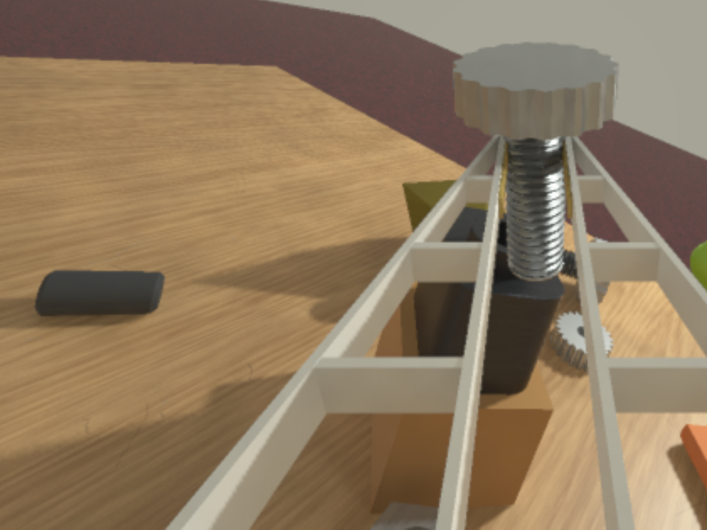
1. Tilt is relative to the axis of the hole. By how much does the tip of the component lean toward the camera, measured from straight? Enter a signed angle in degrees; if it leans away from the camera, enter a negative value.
-13°
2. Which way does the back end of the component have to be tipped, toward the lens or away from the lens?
Away from the lens
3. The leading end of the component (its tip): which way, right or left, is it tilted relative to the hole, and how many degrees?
Right, 17°
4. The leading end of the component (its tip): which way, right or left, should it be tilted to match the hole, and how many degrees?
Left, 17°
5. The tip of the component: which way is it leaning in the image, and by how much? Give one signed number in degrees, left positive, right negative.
-17°
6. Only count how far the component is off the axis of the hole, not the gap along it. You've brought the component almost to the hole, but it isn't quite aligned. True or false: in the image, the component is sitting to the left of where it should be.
False
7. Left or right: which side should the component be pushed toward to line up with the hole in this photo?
left
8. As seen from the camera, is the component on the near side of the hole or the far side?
near
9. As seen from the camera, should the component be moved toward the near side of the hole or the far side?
far
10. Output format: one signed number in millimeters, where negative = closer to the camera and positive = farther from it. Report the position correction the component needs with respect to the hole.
23.3
